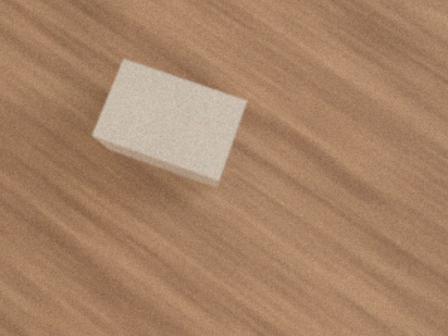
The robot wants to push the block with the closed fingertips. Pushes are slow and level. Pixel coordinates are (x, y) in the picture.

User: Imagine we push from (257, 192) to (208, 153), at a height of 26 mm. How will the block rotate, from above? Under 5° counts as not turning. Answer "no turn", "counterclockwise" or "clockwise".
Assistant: no turn

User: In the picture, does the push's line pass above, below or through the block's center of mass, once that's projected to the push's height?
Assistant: Through it

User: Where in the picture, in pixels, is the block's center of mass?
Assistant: (172, 127)

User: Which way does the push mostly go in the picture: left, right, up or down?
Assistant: left
